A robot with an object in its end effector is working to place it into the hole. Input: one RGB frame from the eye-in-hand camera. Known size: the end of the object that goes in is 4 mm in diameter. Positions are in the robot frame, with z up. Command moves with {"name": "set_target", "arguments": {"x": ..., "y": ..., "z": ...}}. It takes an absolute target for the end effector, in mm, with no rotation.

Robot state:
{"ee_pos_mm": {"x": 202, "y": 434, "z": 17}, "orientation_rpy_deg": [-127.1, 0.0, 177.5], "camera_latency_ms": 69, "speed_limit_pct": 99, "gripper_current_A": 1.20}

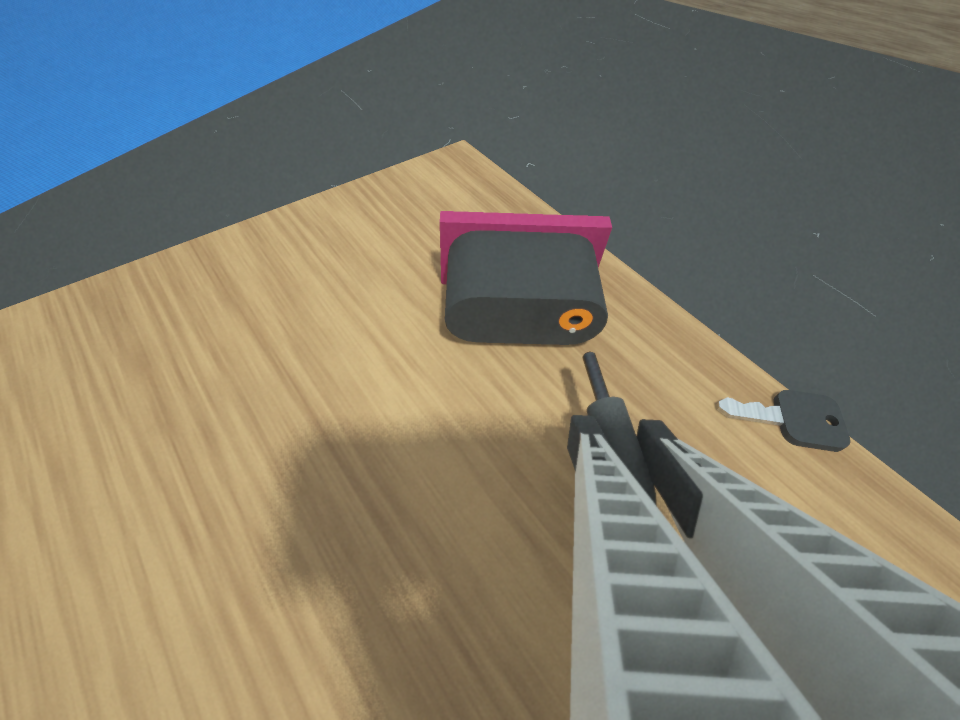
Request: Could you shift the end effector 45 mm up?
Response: {"name": "set_target", "arguments": {"x": 202, "y": 434, "z": 62}}
